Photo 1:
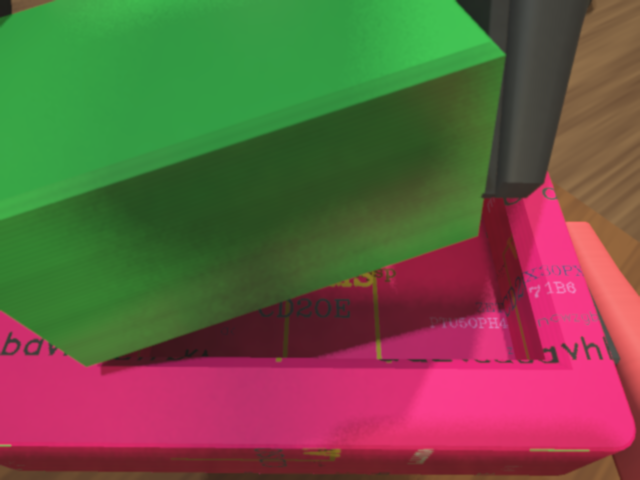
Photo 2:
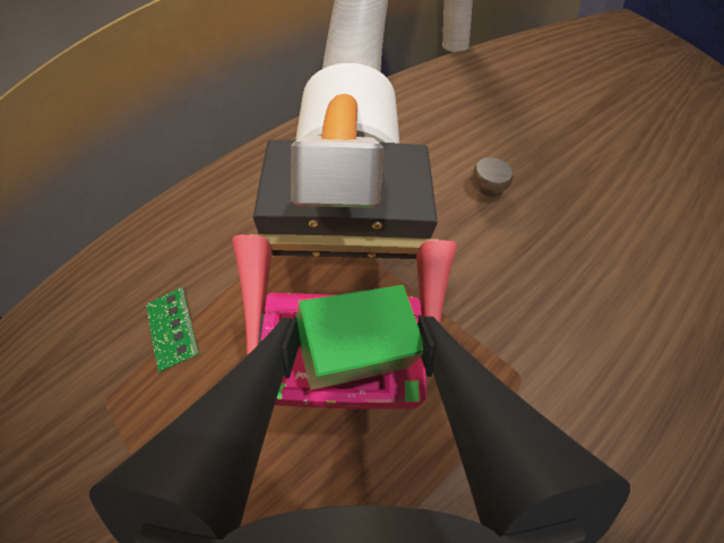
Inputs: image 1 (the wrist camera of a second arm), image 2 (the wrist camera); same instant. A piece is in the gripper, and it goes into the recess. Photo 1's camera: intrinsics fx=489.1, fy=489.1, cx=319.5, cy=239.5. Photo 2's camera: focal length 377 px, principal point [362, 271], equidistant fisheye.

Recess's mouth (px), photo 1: [333, 226]
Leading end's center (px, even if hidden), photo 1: [259, 205]
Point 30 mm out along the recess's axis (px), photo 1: [339, 37]
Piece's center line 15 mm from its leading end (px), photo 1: [223, 121]
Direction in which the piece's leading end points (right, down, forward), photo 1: [0.17, 0.57, 0.80]
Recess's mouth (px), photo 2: [329, 349]
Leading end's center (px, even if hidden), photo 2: [351, 346]
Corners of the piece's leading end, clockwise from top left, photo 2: [296, 325], [386, 310], [404, 367], [311, 387]
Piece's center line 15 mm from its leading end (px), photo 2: [358, 335]
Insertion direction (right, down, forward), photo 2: [-0.06, 0.53, 0.85]
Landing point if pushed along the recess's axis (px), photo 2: [351, 350]
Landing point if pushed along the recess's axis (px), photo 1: [262, 225]
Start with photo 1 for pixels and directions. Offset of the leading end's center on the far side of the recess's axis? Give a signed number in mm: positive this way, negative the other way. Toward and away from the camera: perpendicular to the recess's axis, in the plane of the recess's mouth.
1
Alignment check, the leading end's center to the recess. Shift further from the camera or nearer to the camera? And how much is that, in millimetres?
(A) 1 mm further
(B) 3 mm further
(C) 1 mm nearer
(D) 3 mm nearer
C
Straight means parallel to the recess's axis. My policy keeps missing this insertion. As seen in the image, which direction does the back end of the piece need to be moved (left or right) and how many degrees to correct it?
Right, 10 degrees
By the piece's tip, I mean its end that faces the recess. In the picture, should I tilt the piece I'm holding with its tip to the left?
Yes
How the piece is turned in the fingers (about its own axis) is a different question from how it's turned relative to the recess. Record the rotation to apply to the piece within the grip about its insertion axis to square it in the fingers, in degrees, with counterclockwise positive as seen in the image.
-15°
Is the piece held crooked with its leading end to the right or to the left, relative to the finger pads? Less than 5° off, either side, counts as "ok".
Right
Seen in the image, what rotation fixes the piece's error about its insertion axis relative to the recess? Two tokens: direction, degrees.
clockwise 16
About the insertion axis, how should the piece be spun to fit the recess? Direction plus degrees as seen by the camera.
CW 16°
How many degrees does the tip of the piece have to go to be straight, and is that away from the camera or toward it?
2°, away from the camera
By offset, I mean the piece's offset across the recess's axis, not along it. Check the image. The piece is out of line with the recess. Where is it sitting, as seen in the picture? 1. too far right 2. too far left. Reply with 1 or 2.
2
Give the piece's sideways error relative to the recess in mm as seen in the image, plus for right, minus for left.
-10 mm
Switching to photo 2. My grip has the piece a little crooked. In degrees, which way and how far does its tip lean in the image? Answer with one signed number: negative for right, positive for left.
10°
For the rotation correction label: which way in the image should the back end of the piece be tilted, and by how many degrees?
Left, 10°
